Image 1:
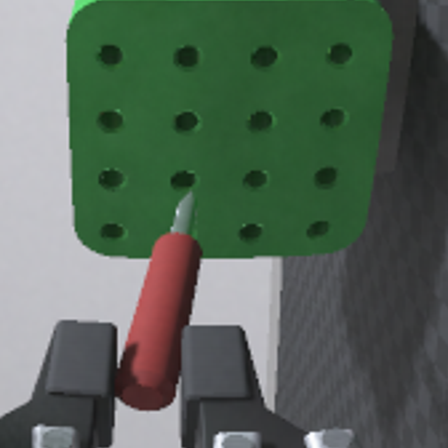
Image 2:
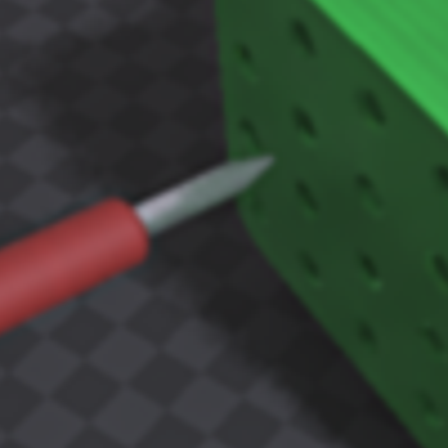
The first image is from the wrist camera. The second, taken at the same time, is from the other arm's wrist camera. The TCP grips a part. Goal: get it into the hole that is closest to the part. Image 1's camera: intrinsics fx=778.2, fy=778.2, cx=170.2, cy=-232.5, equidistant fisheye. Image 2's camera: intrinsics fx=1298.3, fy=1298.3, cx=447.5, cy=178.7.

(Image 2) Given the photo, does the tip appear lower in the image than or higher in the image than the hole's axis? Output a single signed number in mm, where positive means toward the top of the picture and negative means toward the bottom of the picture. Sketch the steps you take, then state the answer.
Tip at (271, 159), hole at (304, 125)
Gap along the axis ≈ 8.1 mm
Pushed straight in, it lands at (311, 140)
Its miss has a component of 16.4 px toward the bottom of the picture
Scale that way ≈ 5.77 px/mm
Offset = 16.4 / 5.77 = 2.8 mm
Final answer: -2.8

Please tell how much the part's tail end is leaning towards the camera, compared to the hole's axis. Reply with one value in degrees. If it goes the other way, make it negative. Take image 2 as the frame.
11

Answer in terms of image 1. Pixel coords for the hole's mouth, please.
(184, 181)

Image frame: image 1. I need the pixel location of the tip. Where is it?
(191, 192)

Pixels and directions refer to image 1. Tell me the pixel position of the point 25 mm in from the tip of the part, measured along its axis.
(180, 241)

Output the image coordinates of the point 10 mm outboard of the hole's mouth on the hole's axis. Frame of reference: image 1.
(185, 203)

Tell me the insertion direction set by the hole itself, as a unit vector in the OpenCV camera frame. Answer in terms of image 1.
[0.00, -0.10, 1.00]

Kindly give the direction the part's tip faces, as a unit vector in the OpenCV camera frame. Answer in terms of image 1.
[0.13, 0.03, 0.99]

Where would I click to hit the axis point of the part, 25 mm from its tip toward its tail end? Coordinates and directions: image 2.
(149, 218)

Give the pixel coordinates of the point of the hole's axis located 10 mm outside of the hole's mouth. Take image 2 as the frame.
(254, 148)

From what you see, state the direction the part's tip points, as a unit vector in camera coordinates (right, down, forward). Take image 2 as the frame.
[0.70, -0.39, 0.60]

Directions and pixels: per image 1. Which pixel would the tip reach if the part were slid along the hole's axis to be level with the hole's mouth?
(190, 175)
